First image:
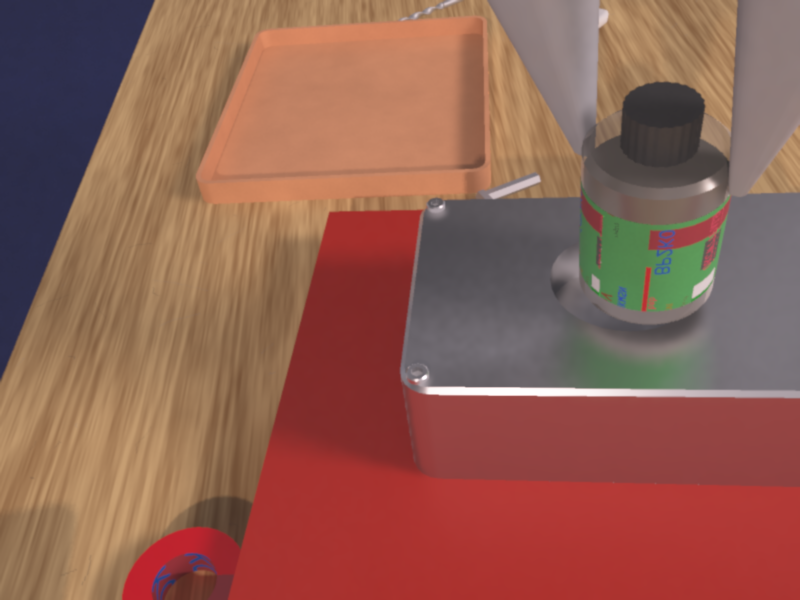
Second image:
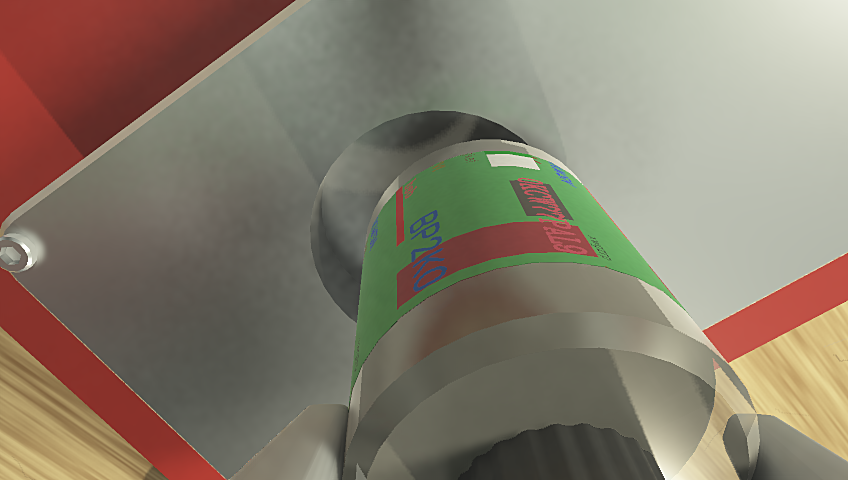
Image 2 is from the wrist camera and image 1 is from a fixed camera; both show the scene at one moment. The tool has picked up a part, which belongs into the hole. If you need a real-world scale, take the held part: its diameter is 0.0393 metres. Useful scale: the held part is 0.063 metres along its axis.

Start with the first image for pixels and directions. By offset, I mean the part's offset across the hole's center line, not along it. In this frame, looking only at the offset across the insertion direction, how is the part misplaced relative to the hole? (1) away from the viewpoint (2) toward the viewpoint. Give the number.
2
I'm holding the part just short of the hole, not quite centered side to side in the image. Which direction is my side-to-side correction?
Leftward.
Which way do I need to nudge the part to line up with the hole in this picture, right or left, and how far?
Left, 6 mm
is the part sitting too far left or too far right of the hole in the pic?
too far right
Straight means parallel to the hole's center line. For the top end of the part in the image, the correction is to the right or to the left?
right
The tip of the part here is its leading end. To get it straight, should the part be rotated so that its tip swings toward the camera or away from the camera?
Toward the camera
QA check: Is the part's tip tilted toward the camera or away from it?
The tip is tilted 4.6° away from the camera.
